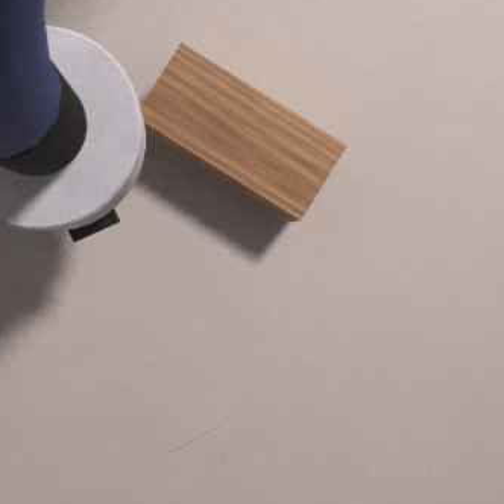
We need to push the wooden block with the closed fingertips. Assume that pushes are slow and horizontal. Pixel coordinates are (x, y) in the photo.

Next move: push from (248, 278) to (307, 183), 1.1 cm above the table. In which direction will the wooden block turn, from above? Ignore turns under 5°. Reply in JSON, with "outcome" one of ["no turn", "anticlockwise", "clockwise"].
{"outcome": "anticlockwise"}
